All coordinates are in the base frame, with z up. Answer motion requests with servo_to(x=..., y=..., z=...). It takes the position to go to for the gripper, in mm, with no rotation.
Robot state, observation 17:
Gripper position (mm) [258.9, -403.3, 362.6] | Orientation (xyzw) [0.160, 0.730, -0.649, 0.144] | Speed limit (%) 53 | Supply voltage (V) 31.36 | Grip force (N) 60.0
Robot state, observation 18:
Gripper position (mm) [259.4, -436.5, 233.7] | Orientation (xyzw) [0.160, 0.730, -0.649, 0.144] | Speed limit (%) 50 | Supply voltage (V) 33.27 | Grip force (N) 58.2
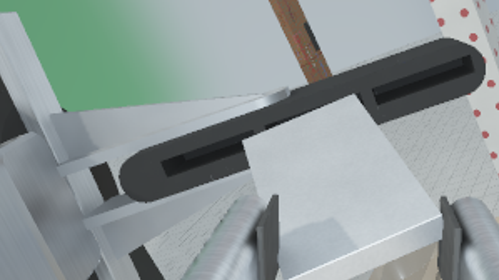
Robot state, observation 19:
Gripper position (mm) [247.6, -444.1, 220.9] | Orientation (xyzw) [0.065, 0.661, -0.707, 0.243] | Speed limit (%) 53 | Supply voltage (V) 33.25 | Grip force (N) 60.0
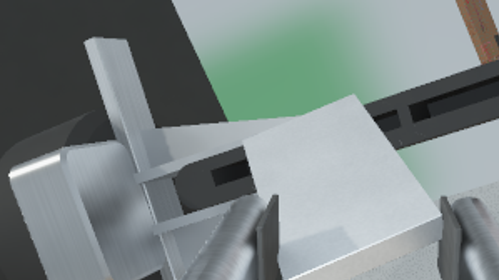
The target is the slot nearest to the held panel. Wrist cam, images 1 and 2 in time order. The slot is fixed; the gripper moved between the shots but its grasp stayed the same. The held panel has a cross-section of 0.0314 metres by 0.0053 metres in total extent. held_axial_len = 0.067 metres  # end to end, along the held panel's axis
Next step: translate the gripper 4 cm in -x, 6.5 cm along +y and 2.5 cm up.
servo_to(x=207.6, y=-379.1, z=245.9)
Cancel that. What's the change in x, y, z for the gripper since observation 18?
[-11.8, -7.6, -12.8]
